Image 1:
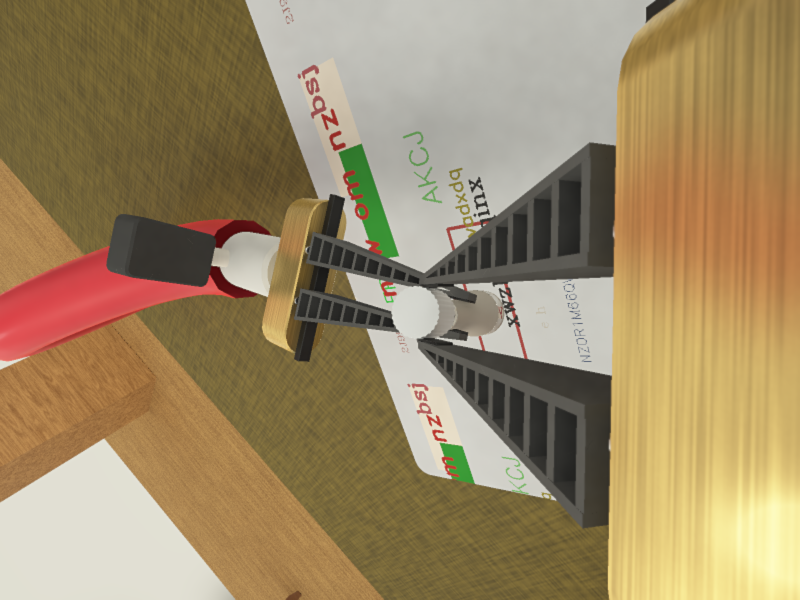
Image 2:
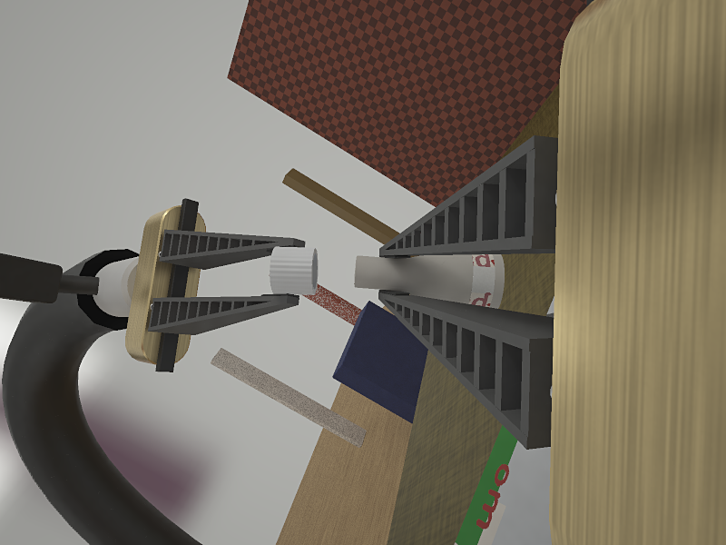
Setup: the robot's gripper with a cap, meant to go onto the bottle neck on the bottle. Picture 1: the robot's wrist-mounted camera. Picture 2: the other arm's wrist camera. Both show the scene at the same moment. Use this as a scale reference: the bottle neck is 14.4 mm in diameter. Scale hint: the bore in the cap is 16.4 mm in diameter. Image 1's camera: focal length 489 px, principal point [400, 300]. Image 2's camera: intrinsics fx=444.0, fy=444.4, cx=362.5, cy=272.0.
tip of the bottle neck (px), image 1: [443, 315]
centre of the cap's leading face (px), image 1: [432, 313]
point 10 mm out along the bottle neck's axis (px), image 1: [435, 315]
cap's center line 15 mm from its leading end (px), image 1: [418, 312]
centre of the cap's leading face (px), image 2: [315, 271]
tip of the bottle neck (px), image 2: [355, 271]
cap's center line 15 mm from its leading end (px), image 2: [282, 270]
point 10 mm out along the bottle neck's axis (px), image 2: [333, 269]
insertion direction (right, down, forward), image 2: [1.00, 0.08, -0.04]
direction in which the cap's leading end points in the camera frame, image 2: [1.00, 0.03, -0.03]
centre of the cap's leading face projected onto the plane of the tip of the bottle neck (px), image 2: [355, 274]
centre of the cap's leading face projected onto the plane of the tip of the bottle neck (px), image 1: [447, 312]
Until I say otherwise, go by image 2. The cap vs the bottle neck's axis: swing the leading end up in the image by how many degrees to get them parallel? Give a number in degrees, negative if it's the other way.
-2.9
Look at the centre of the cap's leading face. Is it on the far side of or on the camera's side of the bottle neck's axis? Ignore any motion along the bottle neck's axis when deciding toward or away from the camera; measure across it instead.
far side
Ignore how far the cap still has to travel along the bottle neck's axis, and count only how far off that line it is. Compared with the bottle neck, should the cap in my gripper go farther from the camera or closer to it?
It should go closer to the camera.
